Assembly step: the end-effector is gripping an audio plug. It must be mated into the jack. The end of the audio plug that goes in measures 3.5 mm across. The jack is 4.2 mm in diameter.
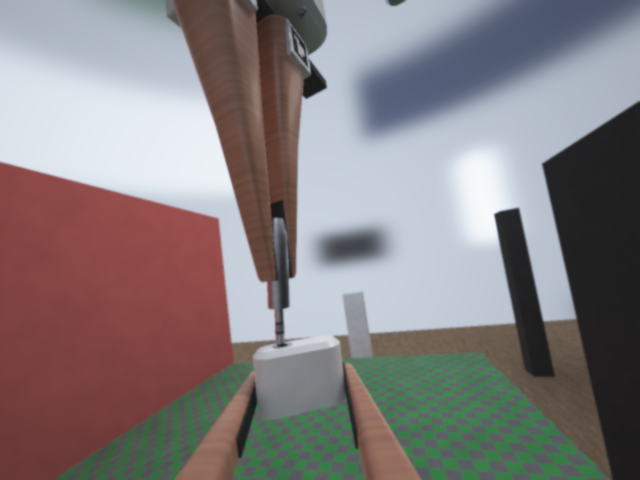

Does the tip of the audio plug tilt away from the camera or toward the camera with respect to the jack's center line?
away
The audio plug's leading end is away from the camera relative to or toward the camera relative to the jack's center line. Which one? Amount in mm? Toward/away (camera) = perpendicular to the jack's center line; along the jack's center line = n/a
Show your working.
Tip at (280, 344), jack at (282, 345)
Gap along the axis ≈ 0.3 mm
Pushed straight in, it lands at (280, 344)
Its miss has a component of 1.0 px away from the camera
Scale that way ≈ 0.7 px/mm
Offset = 1.0 / 0.7 = 1.4 mm
=> away, 1.4 mm
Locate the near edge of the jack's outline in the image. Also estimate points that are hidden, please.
(282, 347)
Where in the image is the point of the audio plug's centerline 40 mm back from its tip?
(276, 239)
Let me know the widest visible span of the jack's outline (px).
11 px
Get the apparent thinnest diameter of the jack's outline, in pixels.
3 px
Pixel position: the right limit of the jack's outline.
(288, 344)
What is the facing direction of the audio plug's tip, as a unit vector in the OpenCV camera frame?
[0.04, 1.00, -0.03]
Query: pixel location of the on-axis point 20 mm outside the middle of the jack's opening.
(276, 292)
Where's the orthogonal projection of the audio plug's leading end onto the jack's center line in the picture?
(282, 344)
